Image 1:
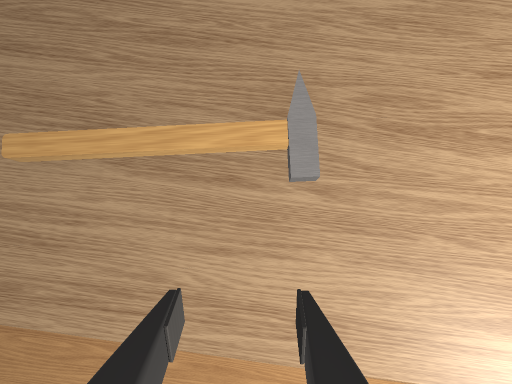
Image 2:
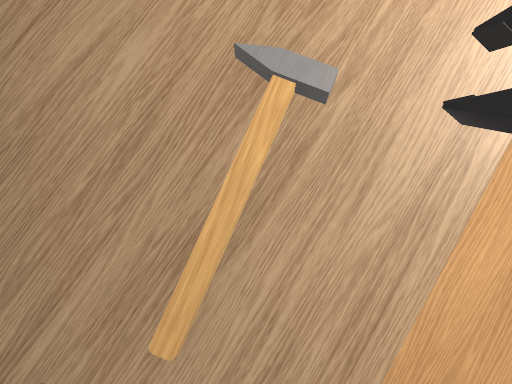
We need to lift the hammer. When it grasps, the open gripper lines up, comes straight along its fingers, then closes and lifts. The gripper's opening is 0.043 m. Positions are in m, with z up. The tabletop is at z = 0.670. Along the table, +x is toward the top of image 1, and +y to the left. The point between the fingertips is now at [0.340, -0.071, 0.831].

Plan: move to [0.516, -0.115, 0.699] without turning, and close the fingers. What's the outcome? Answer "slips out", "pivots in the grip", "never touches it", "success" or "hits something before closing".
never touches it

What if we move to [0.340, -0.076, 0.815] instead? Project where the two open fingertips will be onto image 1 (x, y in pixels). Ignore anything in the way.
[203, 296] and [304, 297]

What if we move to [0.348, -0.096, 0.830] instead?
[250, 282] and [363, 283]

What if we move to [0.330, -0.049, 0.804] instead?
[148, 313] and [242, 313]
